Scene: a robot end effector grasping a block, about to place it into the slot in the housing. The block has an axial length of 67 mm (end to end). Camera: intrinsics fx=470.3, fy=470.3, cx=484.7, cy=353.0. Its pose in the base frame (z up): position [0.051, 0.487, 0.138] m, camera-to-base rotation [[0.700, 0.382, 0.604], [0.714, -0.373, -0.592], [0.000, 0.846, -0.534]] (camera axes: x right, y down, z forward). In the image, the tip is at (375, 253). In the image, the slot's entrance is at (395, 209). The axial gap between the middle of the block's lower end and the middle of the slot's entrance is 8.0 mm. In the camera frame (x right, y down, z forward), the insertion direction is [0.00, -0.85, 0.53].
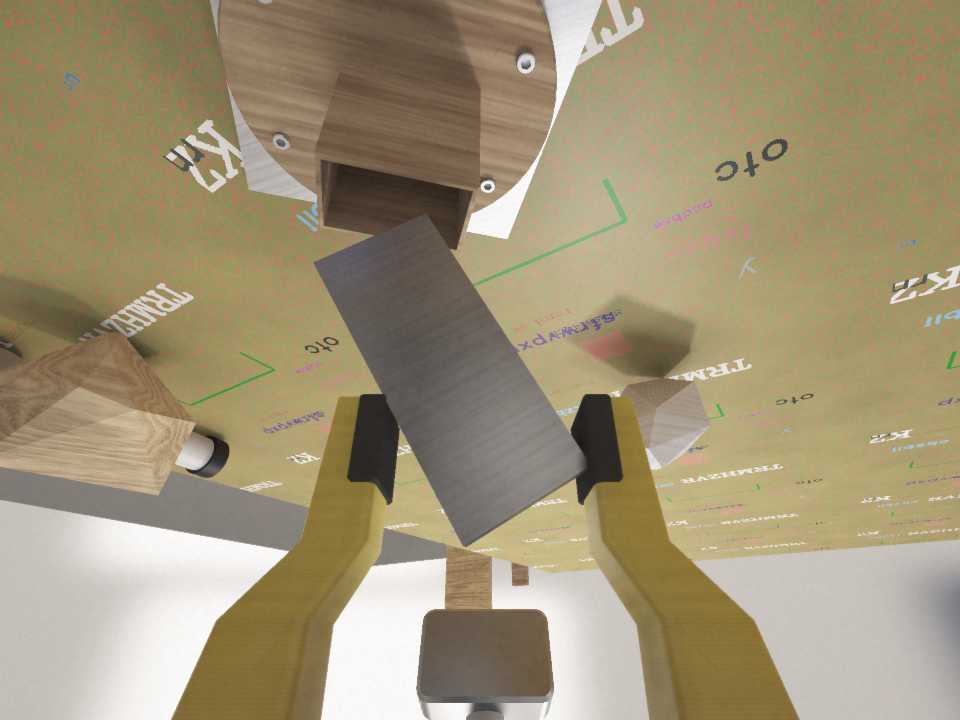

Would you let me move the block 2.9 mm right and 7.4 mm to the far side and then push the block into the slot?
Not yet. That move goes the wrong way. Tilt the block's rear end 32° left, pivoting on its tip. Roll it 14° clockwise, as seen from its rear end. Move the block 2.9 mm right and 7.4 mm to the near side. Then push it straight in.

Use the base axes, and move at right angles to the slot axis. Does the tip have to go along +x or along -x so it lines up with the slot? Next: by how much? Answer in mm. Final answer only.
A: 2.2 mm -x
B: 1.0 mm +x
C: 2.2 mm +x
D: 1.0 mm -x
D

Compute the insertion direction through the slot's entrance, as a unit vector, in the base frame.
[0.00, 0.00, -1.00]

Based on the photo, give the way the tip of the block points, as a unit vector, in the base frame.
[-0.48, -0.24, -0.84]
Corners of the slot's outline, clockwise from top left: (320, 159), (473, 191), (456, 250), (323, 225)
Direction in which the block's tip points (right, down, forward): [-0.51, -0.81, 0.30]
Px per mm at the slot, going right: 4.4
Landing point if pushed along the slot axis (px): (379, 229)
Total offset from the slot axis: 7.9 mm
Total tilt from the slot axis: 32°
